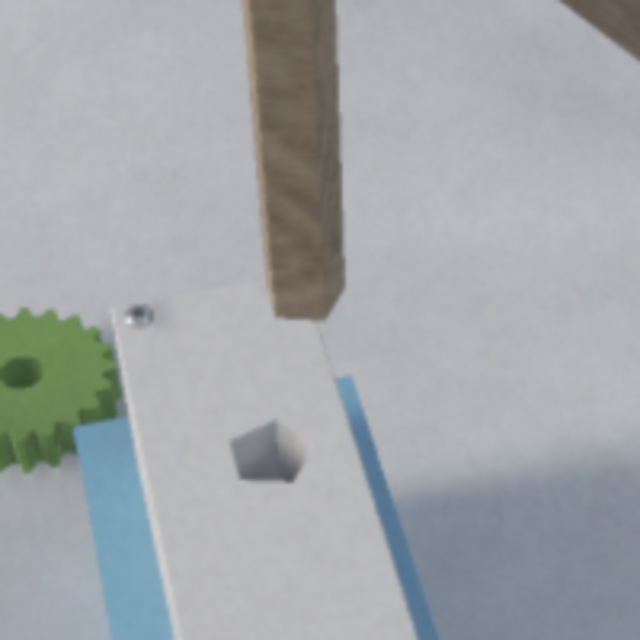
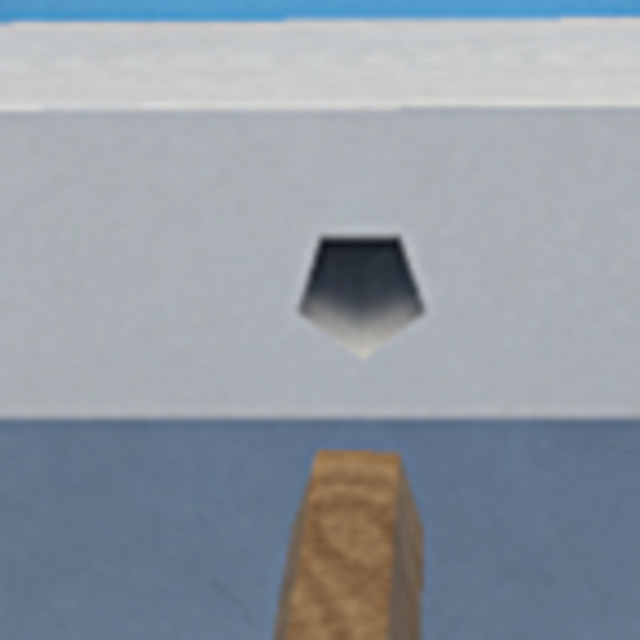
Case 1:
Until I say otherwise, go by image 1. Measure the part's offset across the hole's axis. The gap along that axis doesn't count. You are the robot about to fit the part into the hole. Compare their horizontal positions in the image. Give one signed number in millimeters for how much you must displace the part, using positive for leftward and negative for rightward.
+9 mm
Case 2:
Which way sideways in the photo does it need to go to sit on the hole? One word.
left
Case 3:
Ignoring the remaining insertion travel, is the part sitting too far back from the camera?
Yes.
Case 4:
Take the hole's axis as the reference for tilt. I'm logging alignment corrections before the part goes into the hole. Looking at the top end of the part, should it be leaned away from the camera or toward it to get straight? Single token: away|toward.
away
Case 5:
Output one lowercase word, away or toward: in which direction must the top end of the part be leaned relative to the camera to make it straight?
away
